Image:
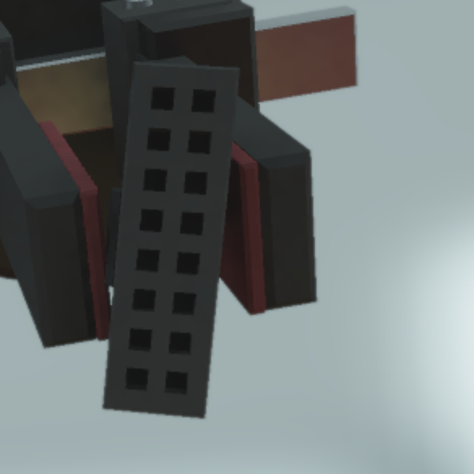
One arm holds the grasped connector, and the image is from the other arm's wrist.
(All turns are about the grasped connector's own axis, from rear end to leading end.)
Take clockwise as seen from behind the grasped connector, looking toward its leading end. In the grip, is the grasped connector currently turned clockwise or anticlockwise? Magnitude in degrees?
anticlockwise, 14°
